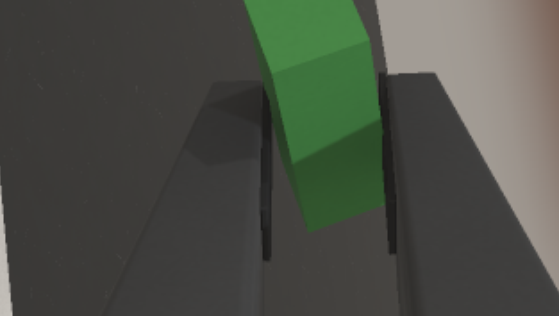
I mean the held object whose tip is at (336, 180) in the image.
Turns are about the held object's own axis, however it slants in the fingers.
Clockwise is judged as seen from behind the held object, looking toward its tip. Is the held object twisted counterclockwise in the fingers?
yes
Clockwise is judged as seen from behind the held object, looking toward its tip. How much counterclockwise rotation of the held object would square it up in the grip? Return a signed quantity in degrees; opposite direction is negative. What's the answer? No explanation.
-17
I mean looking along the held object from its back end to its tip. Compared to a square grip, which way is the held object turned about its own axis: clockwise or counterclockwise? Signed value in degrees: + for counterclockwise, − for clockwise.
17
